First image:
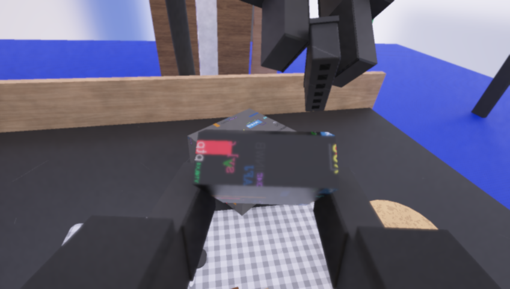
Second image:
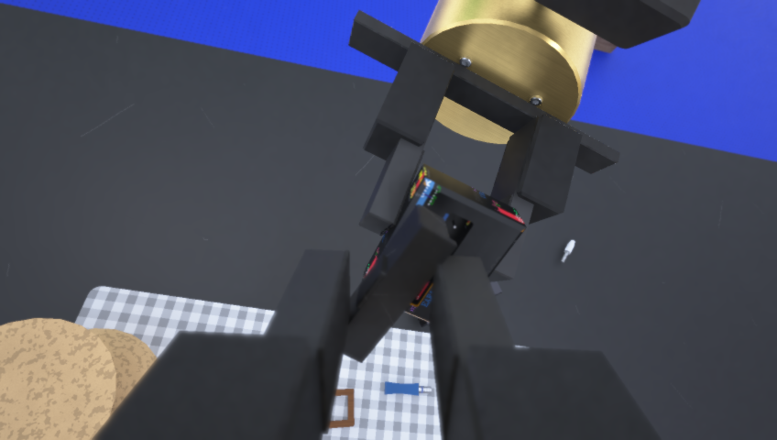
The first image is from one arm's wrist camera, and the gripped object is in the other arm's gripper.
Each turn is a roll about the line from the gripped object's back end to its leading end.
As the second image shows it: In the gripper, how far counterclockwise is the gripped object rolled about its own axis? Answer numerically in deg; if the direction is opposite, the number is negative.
-30.2
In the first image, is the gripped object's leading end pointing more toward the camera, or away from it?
Toward
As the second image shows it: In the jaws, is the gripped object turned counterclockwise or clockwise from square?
Clockwise
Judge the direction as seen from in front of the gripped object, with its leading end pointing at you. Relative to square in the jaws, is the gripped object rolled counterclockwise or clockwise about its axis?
Counterclockwise
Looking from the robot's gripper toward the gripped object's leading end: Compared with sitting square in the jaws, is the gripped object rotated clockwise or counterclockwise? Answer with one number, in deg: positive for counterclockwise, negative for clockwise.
-30.2
